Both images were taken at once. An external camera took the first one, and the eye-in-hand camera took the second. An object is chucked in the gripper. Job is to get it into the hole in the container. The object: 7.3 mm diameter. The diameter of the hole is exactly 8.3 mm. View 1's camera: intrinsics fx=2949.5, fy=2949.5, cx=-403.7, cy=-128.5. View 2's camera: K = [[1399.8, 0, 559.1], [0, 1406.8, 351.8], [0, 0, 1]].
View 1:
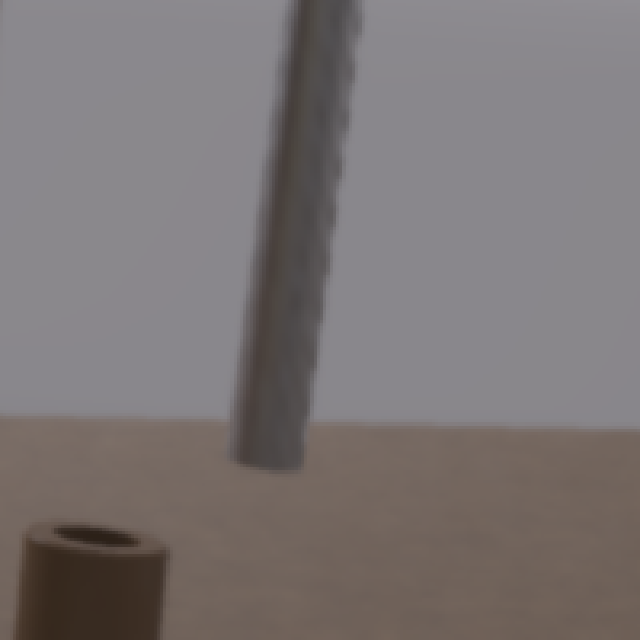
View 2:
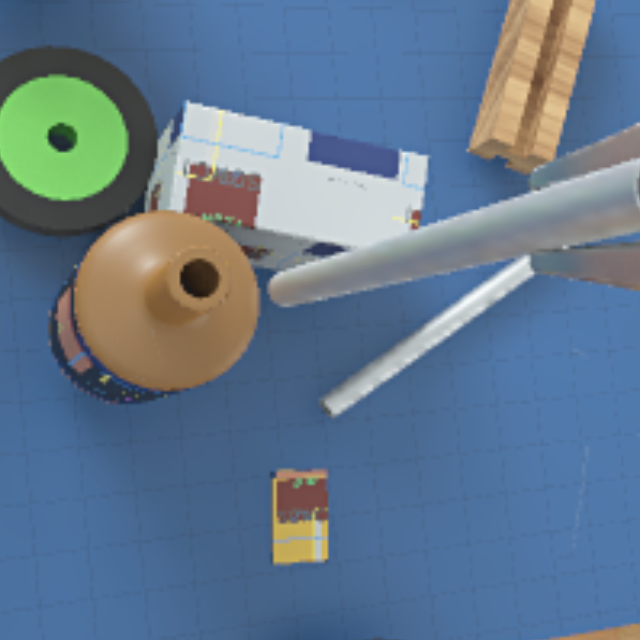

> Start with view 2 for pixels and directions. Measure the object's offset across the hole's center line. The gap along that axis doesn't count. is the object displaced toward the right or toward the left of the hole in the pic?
toward the right
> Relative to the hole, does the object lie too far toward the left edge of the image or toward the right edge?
It lies too far toward the right edge.
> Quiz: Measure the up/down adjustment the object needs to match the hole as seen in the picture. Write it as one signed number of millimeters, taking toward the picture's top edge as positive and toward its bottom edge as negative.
+2 mm
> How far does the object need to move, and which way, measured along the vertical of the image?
2 mm toward the top
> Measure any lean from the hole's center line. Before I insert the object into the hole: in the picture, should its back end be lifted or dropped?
Lifted
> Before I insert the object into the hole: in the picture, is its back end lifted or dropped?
Dropped
